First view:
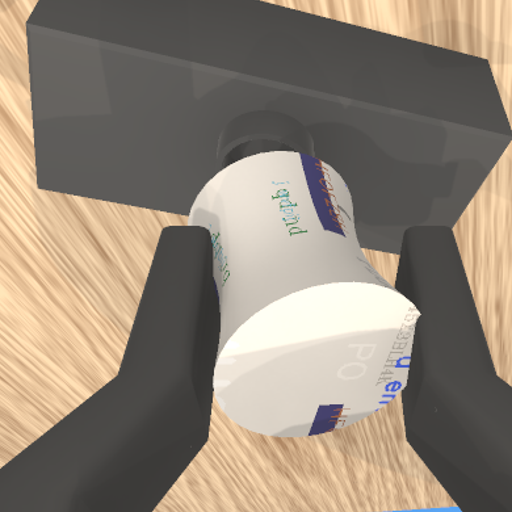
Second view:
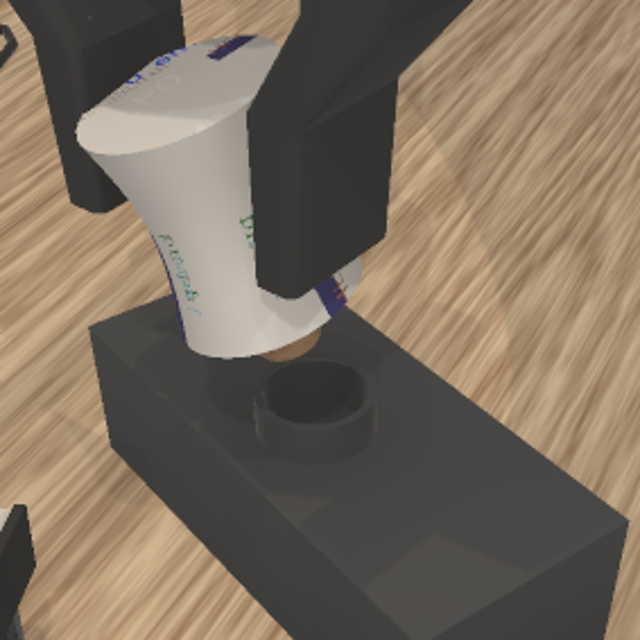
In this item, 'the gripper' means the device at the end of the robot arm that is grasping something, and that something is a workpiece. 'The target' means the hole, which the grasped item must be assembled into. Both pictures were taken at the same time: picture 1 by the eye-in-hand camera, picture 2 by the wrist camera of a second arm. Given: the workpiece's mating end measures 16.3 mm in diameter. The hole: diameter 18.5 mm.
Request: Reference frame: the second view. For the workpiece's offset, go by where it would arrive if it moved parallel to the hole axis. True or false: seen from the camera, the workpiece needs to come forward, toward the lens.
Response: False
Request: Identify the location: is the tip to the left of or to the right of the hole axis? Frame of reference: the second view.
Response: Left
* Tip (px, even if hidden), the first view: x=262, y=198
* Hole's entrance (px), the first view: x=264, y=172
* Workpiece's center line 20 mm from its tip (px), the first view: x=284, y=259
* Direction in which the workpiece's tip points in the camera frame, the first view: [-0.25, -0.59, 0.77]
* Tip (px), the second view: x=290, y=341
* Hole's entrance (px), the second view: x=315, y=390
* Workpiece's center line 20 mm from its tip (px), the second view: x=245, y=240
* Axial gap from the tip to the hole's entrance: 13.4 mm
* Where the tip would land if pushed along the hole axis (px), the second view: x=293, y=404
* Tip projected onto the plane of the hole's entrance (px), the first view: x=265, y=154
